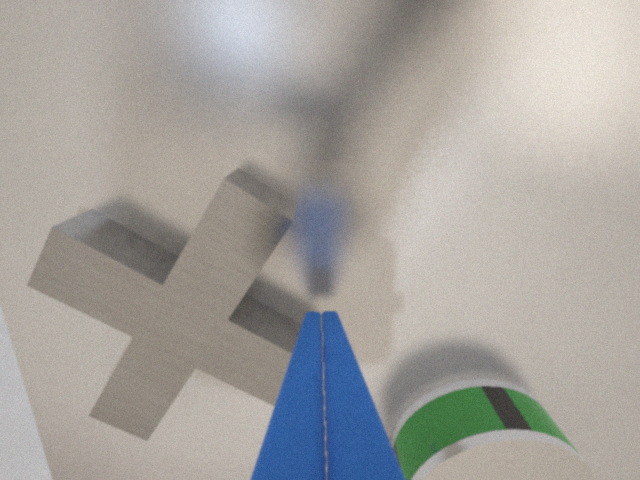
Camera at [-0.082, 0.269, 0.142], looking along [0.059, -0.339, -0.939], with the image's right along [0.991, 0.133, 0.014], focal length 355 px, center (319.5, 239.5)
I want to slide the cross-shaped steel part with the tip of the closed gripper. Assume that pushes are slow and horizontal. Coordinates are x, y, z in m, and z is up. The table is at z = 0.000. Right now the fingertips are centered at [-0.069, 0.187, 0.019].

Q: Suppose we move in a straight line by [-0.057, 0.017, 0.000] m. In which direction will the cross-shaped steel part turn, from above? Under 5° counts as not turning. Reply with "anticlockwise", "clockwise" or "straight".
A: anticlockwise

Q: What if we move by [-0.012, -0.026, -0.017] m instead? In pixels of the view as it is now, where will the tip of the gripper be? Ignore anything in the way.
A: [288, 350]

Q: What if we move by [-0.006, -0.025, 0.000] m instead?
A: [300, 374]

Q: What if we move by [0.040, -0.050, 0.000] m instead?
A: [393, 428]

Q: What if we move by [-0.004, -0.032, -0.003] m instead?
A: [303, 383]
